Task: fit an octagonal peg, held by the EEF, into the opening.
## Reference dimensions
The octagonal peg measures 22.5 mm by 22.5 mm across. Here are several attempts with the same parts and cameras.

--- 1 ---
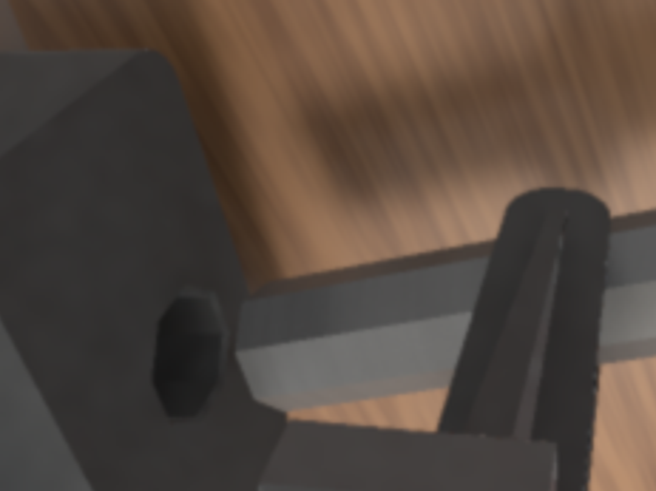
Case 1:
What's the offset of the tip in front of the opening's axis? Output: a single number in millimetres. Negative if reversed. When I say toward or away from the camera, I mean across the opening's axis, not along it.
-3.1
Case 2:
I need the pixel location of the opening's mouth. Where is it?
(193, 354)

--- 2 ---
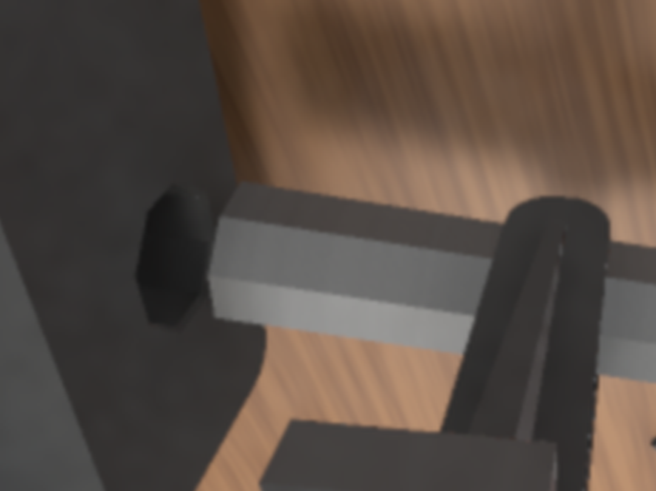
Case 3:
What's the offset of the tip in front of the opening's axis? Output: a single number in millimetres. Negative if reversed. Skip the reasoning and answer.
-2.2
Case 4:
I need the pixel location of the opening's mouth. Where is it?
(179, 256)

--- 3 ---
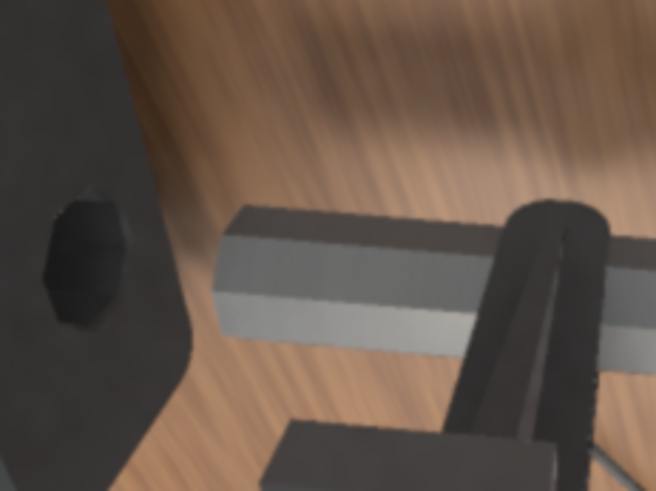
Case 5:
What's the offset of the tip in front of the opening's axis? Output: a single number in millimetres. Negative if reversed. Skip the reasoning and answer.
0.0
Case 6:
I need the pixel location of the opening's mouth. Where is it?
(92, 260)

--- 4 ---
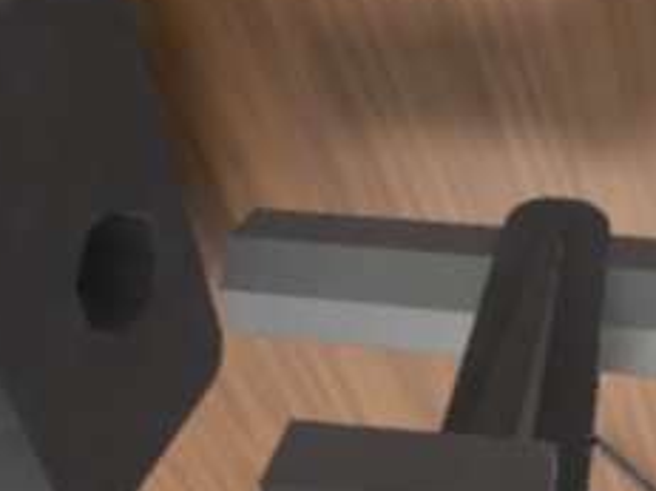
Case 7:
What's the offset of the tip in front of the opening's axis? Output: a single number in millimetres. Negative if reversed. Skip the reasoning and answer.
+1.8
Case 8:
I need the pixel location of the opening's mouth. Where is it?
(123, 270)
